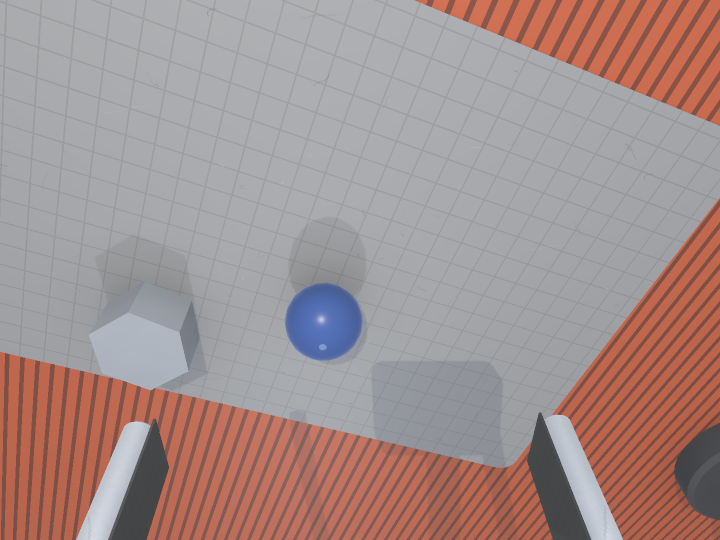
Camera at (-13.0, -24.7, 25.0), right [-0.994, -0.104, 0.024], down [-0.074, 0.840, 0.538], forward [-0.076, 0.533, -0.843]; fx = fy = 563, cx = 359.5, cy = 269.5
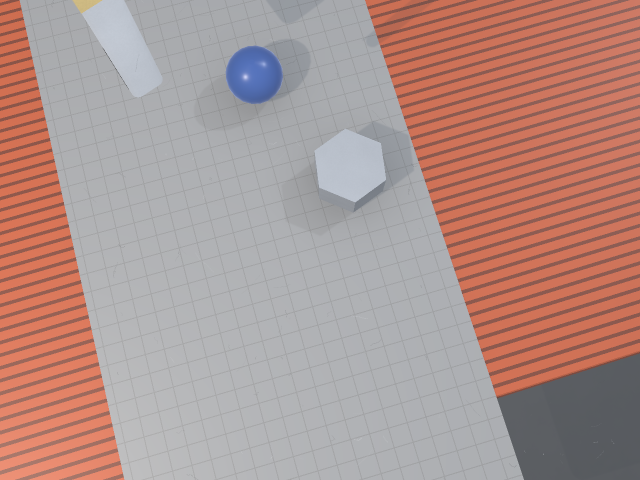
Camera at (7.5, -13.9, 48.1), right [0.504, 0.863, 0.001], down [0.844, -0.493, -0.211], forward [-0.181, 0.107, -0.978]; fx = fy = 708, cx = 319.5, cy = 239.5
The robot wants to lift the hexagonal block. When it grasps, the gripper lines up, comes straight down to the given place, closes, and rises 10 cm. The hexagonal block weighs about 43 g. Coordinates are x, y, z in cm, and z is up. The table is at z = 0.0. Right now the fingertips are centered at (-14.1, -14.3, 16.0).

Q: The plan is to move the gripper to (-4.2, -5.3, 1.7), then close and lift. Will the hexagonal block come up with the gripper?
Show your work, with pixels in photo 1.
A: Open fingertips: (57, 332) and (226, 330)
Their height above the table: 1.7 cm
Way in: clear.
The fingers overlap it by 1.0 cm from their tips.
Width at the pads: 4.4 cm
Once gripped, the pads press on it head-on.
Weight: about 43 g
Center of mass: (147, 336), 0.7 cm horizontally from the middle of where it's gripped
The pads can hold that.
Answer: Yes
